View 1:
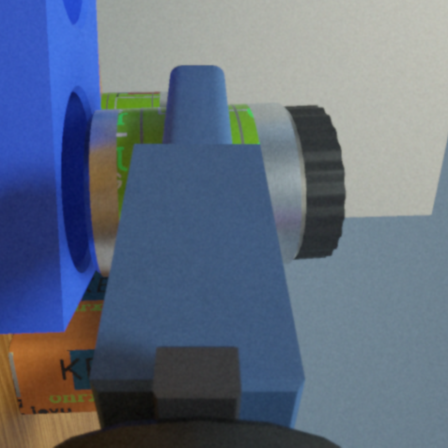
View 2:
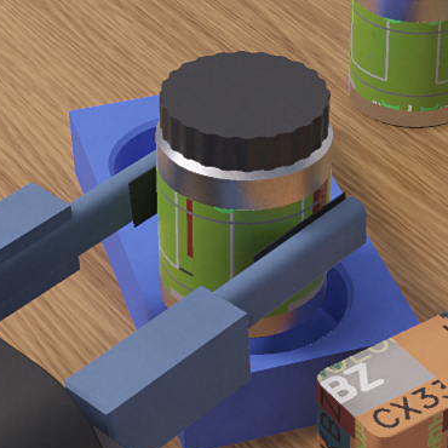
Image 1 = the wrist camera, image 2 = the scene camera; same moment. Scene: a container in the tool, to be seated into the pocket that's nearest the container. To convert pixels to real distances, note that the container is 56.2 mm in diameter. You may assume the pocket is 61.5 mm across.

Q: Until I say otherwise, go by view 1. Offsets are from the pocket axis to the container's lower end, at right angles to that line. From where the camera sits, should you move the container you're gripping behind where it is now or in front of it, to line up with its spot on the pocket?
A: Behind
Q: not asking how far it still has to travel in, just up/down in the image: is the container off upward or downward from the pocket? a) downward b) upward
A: a
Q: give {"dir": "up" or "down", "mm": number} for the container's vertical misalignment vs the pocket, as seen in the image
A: {"dir": "down", "mm": 5.0}
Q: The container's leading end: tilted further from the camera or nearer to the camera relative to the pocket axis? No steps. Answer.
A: Nearer
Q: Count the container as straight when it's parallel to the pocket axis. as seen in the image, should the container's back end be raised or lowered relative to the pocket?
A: it should be lowered.
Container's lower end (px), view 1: [96, 193]
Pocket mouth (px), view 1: [83, 178]
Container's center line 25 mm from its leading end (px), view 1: [169, 189]
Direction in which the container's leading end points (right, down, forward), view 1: [-1.00, 0.05, -0.07]
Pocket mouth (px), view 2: [259, 291]
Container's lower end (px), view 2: [243, 290]
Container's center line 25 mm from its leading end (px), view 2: [243, 230]
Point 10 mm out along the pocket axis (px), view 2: [258, 269]
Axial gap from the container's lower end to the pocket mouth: 5.5 mm
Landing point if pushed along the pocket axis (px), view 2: [243, 303]
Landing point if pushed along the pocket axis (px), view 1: [79, 193]
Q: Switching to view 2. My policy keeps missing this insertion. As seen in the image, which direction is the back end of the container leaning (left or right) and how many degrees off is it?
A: Right, 2 degrees
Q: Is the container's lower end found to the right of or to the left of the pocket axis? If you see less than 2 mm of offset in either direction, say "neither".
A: Left
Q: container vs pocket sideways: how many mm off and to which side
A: 5.6 mm, left
